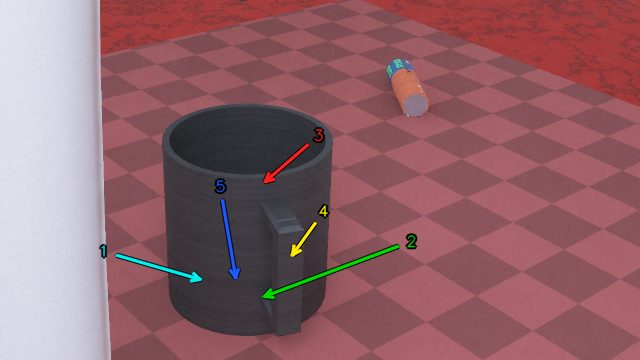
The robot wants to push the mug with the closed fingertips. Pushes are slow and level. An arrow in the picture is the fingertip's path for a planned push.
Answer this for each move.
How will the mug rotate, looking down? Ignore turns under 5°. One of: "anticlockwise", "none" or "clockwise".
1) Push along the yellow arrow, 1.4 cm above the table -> clockwise
